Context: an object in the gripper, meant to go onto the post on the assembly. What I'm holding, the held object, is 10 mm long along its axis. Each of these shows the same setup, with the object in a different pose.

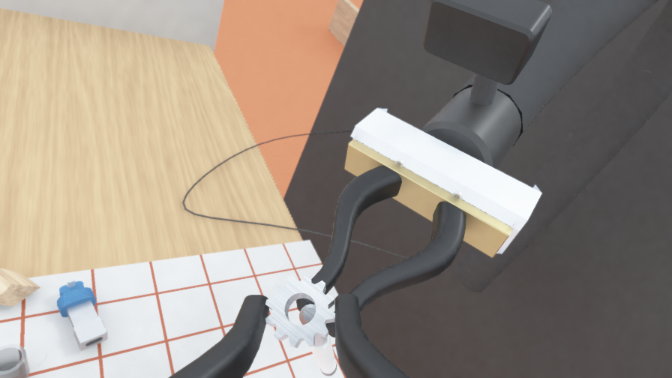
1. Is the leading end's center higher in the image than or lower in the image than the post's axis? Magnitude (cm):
0.2 cm lower
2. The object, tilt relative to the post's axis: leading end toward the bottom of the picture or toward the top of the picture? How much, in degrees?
7° up
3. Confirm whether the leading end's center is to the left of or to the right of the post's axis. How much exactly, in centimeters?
0.2 cm left
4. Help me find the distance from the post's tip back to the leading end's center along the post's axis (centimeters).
1.0

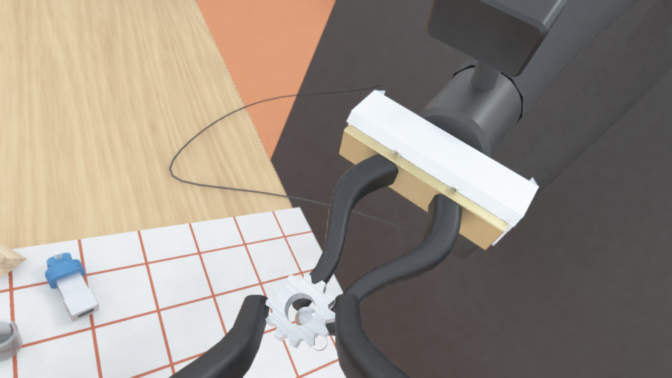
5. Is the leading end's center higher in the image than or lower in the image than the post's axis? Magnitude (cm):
0.0 cm
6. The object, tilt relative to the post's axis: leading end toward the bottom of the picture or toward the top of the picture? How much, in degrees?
0°
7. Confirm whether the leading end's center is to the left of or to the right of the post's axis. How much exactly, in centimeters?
0.0 cm
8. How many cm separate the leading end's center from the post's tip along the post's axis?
Hard to tell from nearly end-on: about 0.6 to 2.2 cm. A look from the side would help.

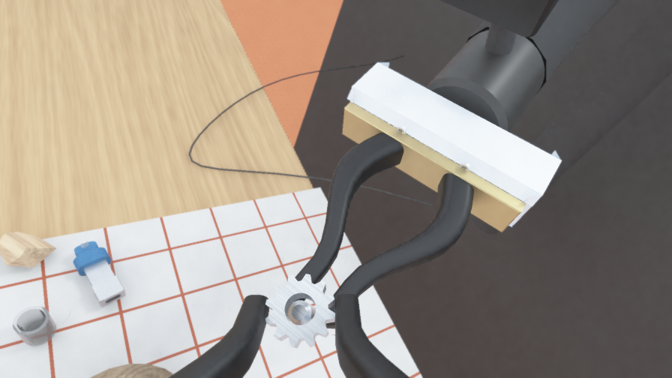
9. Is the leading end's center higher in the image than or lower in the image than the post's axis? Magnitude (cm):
0.0 cm
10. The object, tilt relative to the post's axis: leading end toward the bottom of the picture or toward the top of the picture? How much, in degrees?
4° down
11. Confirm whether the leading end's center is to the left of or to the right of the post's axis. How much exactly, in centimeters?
0.2 cm right
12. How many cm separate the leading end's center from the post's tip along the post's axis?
Hard to tell from nearly end-on: about 0 to 1.3 cm. A look from the side would help.

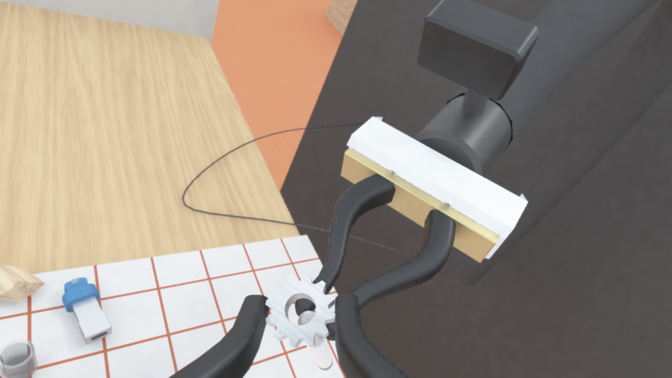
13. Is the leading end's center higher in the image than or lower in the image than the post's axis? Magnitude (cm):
0.2 cm lower
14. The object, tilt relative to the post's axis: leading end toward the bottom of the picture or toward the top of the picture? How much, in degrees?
5° up
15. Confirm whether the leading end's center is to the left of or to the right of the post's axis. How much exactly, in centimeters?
0.0 cm
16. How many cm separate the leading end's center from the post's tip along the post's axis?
Hard to tell from nearly end-on: about 1.7 to 3.5 cm. A look from the side would help.

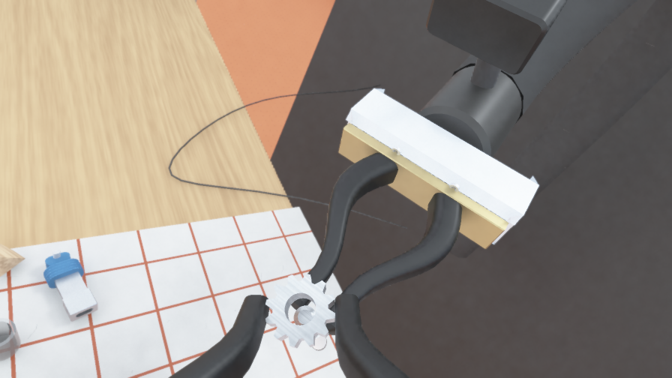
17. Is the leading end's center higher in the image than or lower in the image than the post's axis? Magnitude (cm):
0.0 cm
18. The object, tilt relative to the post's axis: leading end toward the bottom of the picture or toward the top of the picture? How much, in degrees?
0°
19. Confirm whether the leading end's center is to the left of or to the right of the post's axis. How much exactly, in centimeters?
0.0 cm
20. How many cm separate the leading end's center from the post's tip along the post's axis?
Hard to tell from nearly end-on: about 0.5 to 2.1 cm. A look from the side would help.

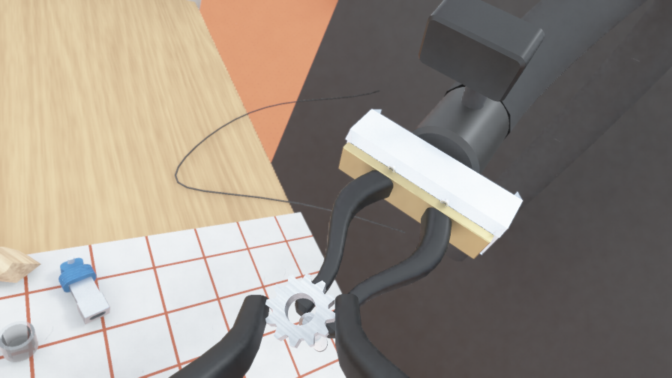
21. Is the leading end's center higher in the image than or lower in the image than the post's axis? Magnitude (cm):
0.0 cm
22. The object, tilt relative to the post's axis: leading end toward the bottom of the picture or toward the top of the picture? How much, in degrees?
0°
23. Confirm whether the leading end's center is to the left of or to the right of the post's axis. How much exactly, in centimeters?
0.0 cm
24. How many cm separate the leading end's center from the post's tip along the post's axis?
Hard to tell from nearly end-on: about 2.3 to 4.1 cm. A look from the side would help.

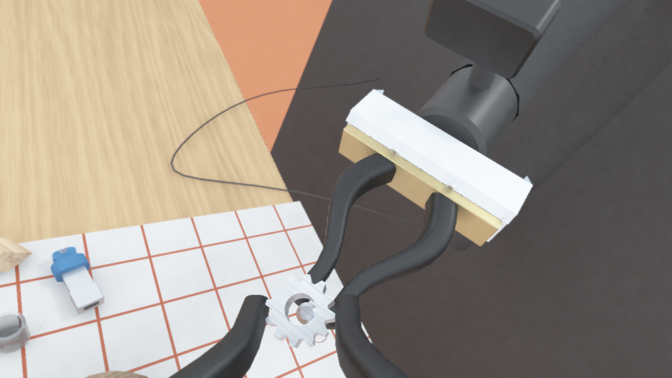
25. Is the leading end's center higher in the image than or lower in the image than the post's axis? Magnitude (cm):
0.2 cm lower
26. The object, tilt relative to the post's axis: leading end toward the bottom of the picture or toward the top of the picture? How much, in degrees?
1° down
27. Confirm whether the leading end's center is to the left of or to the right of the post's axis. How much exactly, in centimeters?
0.0 cm
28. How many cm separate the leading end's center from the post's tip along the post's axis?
Hard to tell from nearly end-on: about 1.2 to 2.9 cm. A look from the side would help.

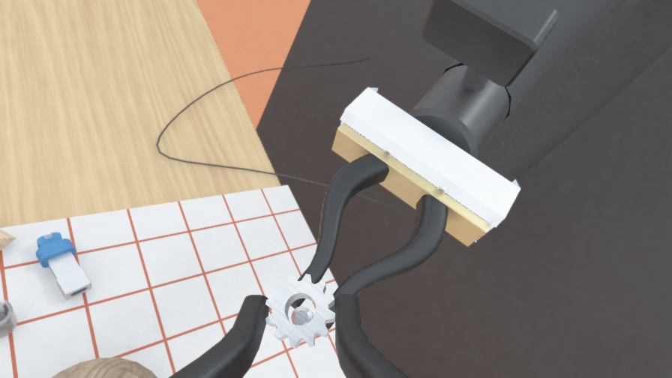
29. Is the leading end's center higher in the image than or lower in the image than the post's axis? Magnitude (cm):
0.1 cm higher
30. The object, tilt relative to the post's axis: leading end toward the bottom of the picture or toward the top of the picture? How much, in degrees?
5° down
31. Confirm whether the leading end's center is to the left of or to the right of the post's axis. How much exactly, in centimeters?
0.1 cm right
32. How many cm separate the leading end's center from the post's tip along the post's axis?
Hard to tell from nearly end-on: about 1.8 to 3.5 cm. A look from the side would help.
